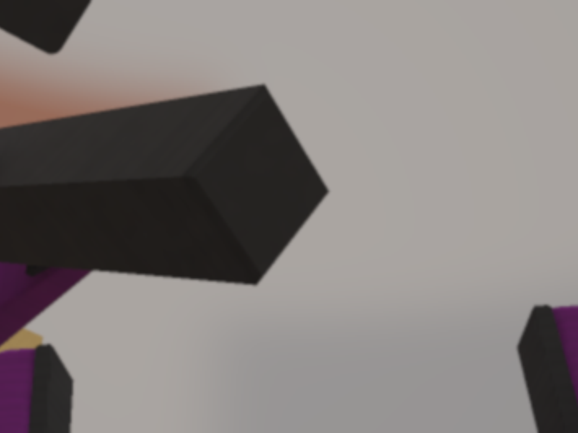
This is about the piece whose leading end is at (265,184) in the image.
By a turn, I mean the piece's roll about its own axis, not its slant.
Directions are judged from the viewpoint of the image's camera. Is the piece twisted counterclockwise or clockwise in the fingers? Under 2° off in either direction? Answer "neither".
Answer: Clockwise
